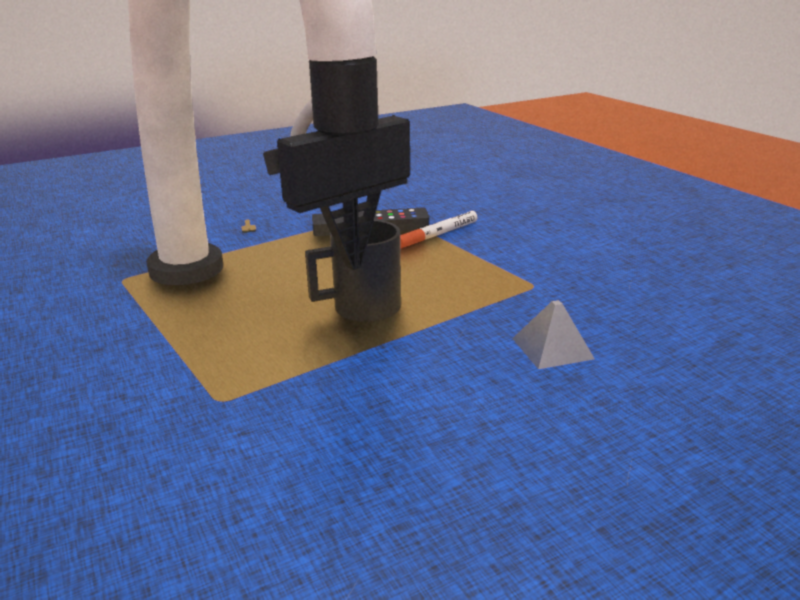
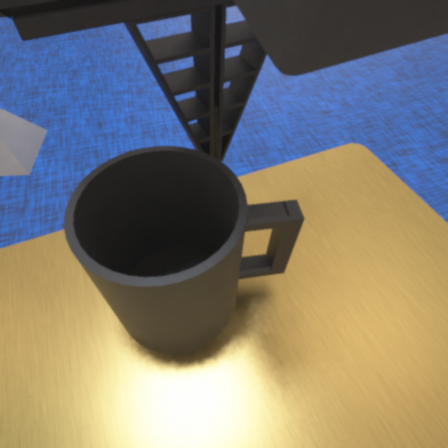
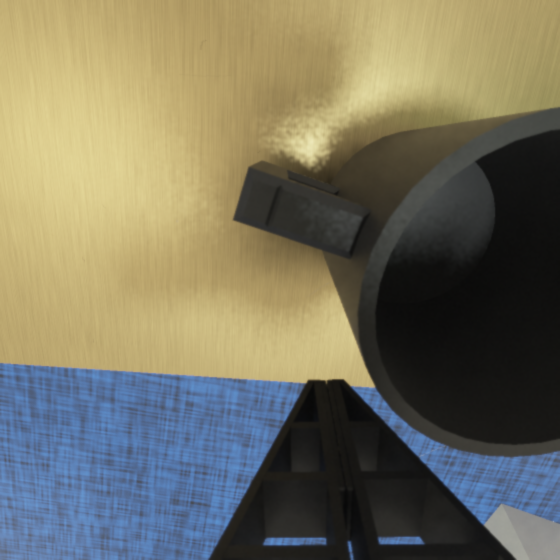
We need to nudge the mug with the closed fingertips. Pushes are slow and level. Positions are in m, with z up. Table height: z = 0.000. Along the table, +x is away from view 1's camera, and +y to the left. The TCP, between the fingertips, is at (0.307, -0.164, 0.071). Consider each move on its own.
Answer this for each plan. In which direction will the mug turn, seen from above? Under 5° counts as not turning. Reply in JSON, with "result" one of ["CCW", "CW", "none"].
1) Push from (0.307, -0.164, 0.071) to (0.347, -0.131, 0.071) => {"result": "CW"}
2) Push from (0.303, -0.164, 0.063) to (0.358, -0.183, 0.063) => {"result": "CCW"}
